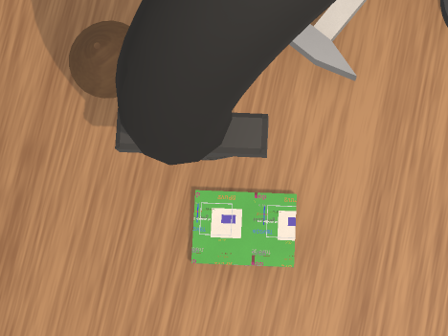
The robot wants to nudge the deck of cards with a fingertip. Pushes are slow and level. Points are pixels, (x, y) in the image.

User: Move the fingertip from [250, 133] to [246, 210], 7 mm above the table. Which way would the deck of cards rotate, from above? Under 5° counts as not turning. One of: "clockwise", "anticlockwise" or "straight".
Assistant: straight
